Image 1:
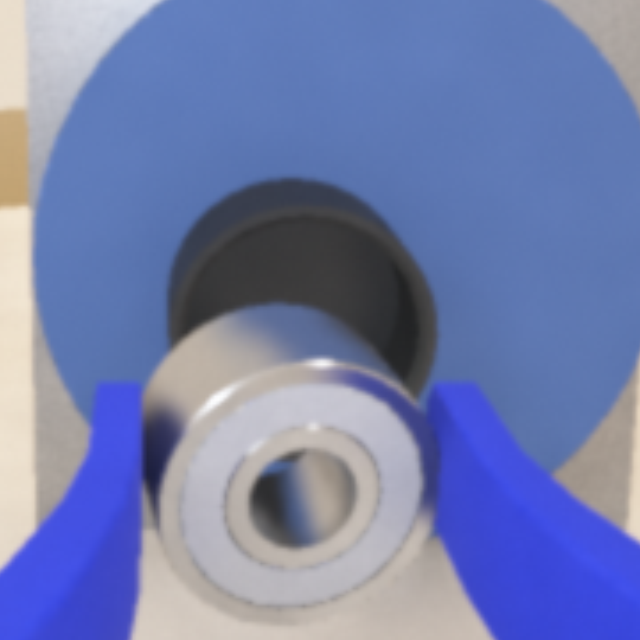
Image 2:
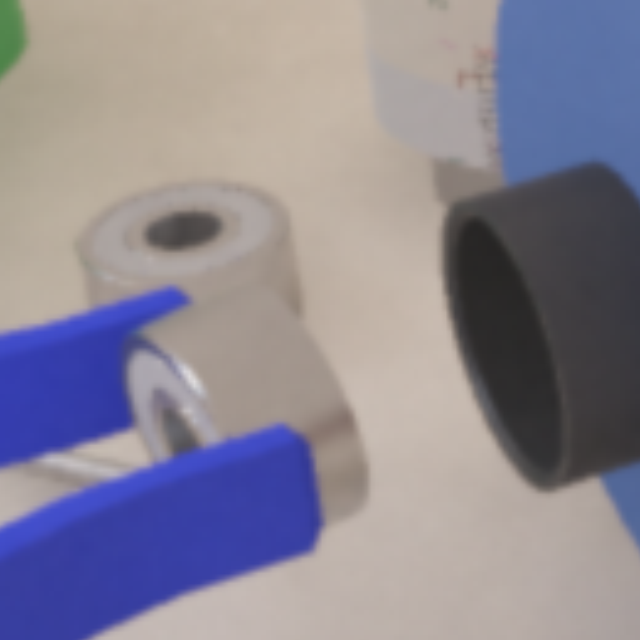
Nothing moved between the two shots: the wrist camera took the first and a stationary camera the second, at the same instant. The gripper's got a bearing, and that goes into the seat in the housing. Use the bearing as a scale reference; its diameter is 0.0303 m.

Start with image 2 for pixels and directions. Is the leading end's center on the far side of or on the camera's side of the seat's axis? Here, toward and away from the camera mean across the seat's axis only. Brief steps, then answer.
Image 2: leading end at [297, 397], seat at [503, 347]
Image 1: leading end at [266, 428], seat at [303, 336]
Let g be the gap along the axis, d the offset away from image 2's camera, and s the offset downward in image 2
s ≈ -1.6 mm
In image 2 it looks 24.5 mm out along the axis: 0.95 g + 0.3 d = 24.5
In image 1 it looks -7.4 mm across the axis (right is positive): -0.97 d + 0.22 s = -7.4
Solving: g = 23.5 mm, d = 7.3 mm
So: far side

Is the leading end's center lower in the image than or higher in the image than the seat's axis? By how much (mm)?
1.6 mm higher

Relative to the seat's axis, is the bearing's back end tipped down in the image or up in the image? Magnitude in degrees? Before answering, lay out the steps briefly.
Leading end at [297, 397]
10 mm back along its center line: [223, 435]
If it were straight, that would be at [216, 423]
The difference has a component of 13.6 px down in the image
At about 8.72 px/mm, that's 13.6 / 8.72 = 1.6 mm
Its back end leans asin(1.6 / 10) = 9° that way, so its leading end points up in the image
So: 9 degrees down

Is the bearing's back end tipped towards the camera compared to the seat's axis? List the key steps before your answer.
If it were straight, the bearing would be seen about 76° from end-on
It's seen about 71° from end-on
Its back end leans 76 - 71 = 5° towards the camera, so its leading end points away from the camera
So: yes

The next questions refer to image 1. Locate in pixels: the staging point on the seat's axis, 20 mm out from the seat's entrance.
[324, 396]

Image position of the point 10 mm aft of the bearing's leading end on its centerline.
[290, 475]

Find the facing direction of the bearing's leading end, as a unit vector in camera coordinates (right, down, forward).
[-0.16, -0.26, 0.95]

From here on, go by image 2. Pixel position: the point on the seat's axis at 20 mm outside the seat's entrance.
[344, 398]

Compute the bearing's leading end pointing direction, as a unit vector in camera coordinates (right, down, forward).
[0.78, -0.44, 0.44]

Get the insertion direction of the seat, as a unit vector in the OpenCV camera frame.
[0.88, -0.30, 0.37]

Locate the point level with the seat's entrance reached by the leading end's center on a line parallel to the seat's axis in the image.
[481, 339]

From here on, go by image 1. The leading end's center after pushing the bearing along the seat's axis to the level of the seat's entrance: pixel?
[250, 354]

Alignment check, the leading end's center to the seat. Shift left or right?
right

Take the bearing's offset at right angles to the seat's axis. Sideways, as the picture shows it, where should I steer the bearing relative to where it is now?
Further right
